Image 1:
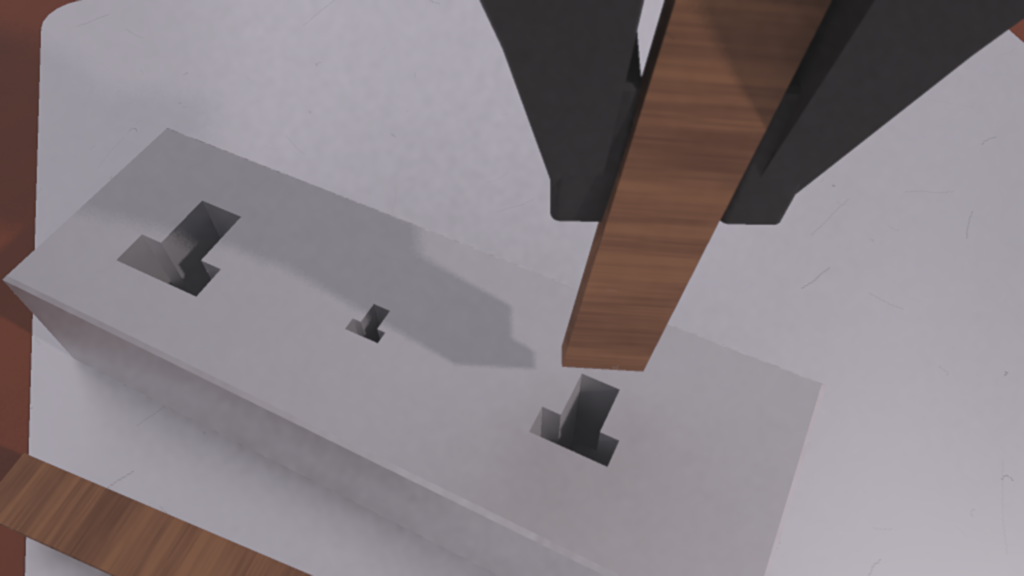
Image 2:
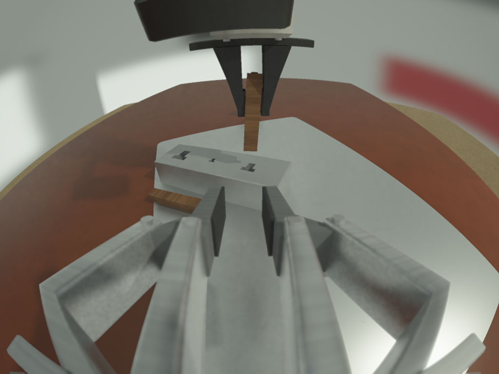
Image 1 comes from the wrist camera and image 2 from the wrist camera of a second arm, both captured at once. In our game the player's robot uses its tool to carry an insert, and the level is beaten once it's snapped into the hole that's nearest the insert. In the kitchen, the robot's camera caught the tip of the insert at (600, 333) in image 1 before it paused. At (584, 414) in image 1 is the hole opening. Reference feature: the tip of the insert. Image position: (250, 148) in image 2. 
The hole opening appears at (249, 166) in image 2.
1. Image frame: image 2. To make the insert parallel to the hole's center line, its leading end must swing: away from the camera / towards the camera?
Towards
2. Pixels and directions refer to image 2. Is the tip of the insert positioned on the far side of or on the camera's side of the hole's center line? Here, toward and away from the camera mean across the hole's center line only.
Far side
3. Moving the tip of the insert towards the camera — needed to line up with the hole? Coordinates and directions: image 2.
Yes
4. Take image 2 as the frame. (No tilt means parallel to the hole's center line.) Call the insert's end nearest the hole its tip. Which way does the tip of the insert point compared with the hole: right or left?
Left
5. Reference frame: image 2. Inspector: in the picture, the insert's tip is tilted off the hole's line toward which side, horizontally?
Left
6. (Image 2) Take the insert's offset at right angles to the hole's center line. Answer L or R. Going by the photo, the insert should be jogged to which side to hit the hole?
L
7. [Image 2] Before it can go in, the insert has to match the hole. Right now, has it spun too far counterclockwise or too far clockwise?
counterclockwise
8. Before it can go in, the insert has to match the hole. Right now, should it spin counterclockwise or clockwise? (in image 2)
clockwise
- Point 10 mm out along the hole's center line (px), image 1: (589, 385)
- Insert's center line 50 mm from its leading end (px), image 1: (694, 84)
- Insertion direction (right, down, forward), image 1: [0.01, 0.58, 0.81]
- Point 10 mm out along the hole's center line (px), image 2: (249, 157)
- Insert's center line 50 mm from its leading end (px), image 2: (253, 95)
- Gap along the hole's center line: 17.5 mm
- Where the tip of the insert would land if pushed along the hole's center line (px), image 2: (250, 164)
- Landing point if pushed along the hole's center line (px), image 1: (592, 388)
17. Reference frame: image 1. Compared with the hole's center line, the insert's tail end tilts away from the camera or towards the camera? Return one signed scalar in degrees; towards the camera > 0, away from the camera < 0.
+1.6
